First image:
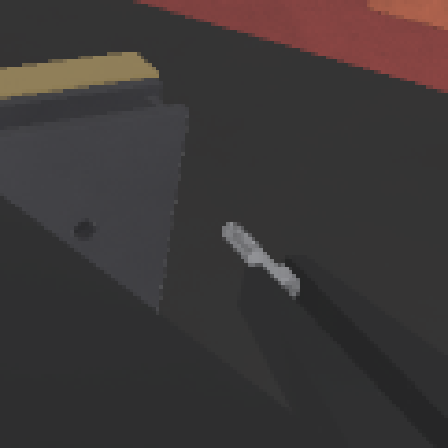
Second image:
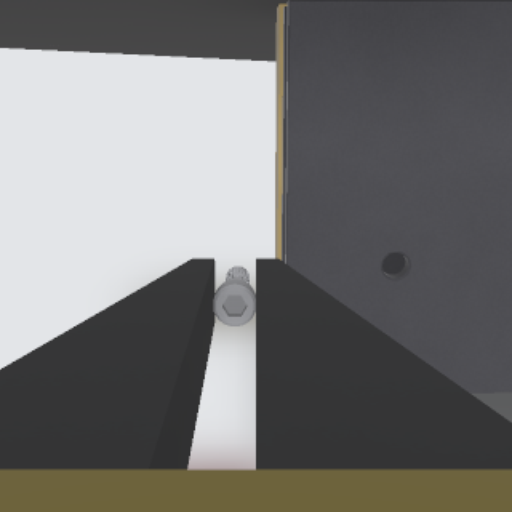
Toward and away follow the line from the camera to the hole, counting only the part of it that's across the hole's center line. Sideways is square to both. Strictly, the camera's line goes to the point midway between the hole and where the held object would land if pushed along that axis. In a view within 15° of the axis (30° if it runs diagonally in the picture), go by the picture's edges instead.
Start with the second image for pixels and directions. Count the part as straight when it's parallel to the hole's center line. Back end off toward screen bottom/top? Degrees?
Toward screen top, 2°
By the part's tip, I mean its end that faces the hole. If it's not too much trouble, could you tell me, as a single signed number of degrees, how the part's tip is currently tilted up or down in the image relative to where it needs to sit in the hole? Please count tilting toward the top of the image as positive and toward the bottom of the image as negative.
-2°
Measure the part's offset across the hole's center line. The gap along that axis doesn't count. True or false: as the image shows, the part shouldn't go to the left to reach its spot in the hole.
True
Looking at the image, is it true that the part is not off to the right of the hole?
Yes
